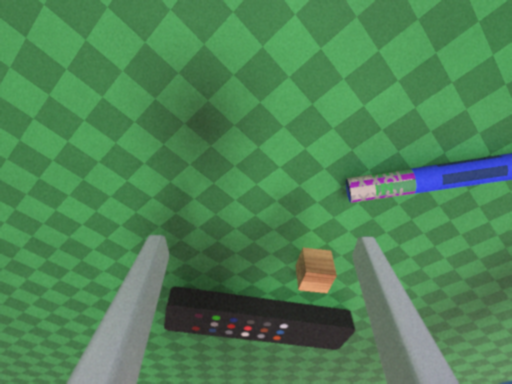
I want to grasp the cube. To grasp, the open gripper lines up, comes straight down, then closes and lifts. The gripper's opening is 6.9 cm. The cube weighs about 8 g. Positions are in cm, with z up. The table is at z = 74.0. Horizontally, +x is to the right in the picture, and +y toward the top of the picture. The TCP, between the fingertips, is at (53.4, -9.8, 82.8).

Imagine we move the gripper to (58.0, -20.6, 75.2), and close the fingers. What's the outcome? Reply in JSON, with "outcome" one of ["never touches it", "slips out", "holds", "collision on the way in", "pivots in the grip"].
{"outcome": "holds"}

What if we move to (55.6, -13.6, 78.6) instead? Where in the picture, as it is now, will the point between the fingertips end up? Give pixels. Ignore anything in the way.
(299, 232)

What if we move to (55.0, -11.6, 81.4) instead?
(297, 248)

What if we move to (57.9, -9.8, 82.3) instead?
(381, 235)

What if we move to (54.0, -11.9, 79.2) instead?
(271, 218)
